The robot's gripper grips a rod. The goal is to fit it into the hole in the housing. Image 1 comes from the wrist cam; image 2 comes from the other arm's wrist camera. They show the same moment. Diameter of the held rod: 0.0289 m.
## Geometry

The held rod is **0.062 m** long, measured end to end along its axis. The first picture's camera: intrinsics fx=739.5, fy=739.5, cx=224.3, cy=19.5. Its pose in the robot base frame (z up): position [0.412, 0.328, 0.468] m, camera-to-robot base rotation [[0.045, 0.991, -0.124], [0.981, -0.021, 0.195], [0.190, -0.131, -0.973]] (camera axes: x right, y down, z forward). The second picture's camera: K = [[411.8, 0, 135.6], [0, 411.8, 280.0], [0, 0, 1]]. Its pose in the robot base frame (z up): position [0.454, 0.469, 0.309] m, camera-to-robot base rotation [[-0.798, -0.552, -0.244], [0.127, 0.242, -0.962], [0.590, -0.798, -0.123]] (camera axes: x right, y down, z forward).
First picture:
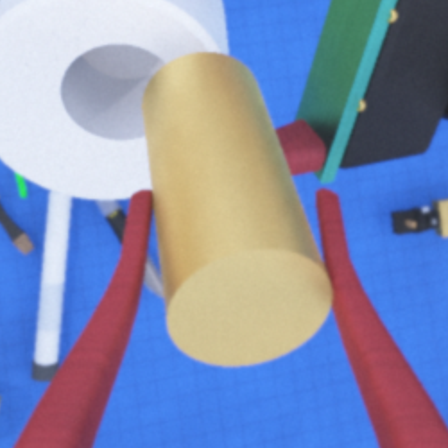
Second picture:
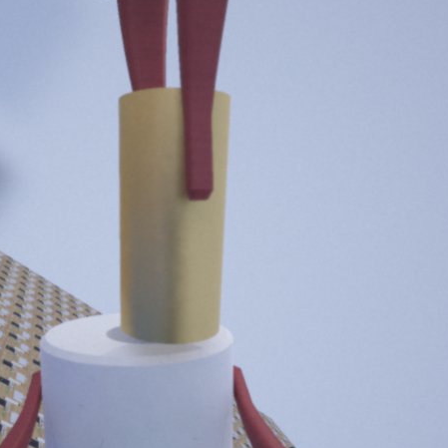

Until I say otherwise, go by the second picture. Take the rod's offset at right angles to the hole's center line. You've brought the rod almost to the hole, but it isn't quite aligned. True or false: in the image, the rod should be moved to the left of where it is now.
True
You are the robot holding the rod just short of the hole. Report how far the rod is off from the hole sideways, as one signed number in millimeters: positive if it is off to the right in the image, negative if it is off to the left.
+7 mm
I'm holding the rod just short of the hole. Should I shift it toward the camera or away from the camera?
I should shift it away from the camera.
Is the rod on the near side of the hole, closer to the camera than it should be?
Yes
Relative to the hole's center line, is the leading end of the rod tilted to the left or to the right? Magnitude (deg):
2 degrees left
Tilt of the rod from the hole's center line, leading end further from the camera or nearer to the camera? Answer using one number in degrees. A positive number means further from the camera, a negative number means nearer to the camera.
6
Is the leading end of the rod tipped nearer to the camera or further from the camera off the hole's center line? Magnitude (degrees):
6 degrees further
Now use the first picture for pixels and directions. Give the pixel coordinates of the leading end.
(201, 102)
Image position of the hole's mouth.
(119, 93)
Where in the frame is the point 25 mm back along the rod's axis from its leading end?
(217, 170)
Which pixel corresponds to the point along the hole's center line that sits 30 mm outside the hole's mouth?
(109, 174)
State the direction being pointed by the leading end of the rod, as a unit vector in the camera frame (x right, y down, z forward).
[-0.16, -0.48, 0.86]
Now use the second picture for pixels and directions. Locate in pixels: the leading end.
(169, 325)
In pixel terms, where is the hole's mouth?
(148, 332)
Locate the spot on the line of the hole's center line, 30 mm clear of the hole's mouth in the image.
(147, 244)
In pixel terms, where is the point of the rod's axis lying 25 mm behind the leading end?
(171, 240)
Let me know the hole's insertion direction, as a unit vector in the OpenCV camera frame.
[0.02, 0.99, 0.12]
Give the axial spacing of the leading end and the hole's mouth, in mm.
7
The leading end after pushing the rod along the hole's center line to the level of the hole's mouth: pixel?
(169, 348)
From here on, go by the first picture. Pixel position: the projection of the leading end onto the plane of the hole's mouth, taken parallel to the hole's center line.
(200, 86)
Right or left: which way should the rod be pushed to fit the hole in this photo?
It should be pushed to the left.
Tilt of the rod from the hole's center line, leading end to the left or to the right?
left
